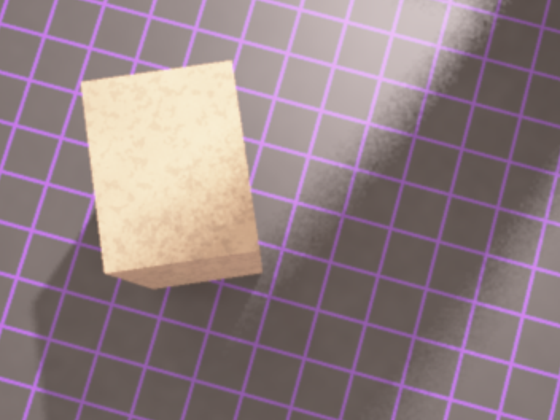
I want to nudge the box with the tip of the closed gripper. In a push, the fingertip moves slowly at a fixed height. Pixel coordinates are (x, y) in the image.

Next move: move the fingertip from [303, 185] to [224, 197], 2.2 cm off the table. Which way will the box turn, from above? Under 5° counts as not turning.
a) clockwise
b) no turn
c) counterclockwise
b
